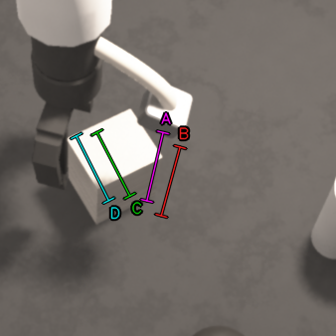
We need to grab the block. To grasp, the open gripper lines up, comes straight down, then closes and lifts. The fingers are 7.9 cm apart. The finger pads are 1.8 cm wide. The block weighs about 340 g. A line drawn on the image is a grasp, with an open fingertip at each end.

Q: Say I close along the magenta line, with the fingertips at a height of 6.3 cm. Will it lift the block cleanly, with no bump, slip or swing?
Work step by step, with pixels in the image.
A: Open fingertips: (146, 200) and (163, 132)
Way in: clear.
The fingers overlap it by 2.2 cm from their tips.
They meet a corner or a slope.
That's too steep for friction to hold.
Answer: No
